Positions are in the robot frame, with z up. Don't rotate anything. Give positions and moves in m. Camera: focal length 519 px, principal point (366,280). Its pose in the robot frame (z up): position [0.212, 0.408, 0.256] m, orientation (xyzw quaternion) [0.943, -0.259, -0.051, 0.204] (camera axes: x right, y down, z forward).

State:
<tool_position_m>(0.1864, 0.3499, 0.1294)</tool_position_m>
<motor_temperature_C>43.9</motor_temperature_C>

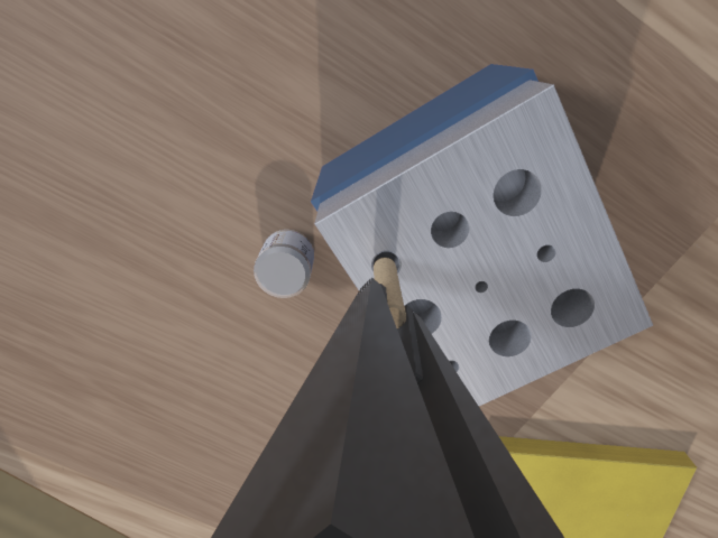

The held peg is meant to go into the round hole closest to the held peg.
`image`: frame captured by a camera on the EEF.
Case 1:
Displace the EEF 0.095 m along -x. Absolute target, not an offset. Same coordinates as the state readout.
(0.0914, 0.3499, 0.1294)

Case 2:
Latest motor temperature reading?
43.9 C

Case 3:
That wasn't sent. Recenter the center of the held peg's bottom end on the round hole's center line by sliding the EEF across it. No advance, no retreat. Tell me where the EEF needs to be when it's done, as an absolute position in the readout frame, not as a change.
(0.1870, 0.3495, 0.1294)
